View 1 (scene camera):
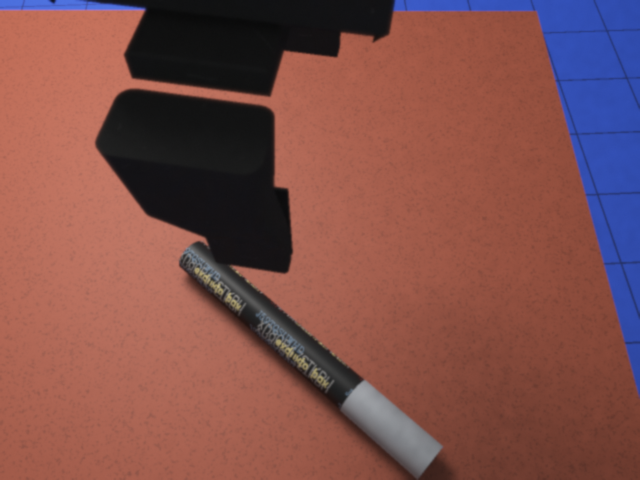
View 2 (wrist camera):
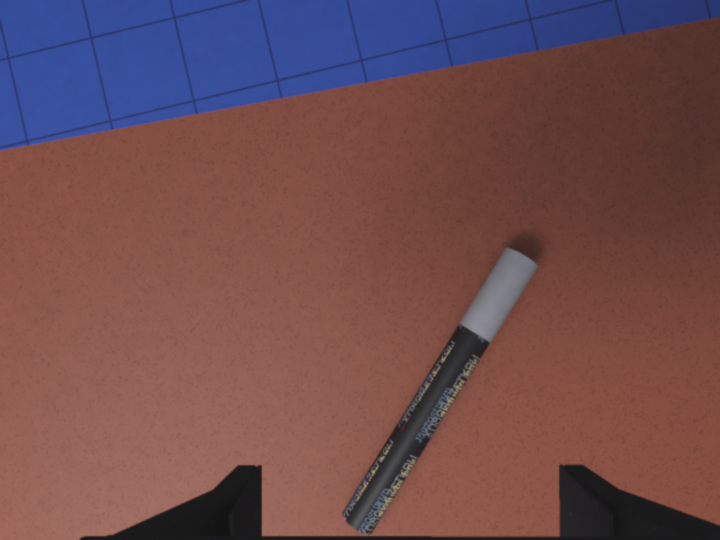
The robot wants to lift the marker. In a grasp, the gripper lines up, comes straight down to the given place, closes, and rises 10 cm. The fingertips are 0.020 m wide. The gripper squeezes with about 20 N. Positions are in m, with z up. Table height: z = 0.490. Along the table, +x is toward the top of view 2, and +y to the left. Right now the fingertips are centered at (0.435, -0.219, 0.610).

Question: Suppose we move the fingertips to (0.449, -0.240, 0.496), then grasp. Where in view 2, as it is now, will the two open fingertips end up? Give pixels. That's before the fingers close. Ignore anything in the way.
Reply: (357, 373) and (520, 373)

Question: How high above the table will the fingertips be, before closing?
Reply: 0.006 m

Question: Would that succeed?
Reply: Yes

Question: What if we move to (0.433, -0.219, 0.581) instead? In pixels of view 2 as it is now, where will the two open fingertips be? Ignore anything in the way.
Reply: (280, 474) and (526, 473)

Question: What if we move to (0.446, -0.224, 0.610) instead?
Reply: (280, 462) and (577, 461)
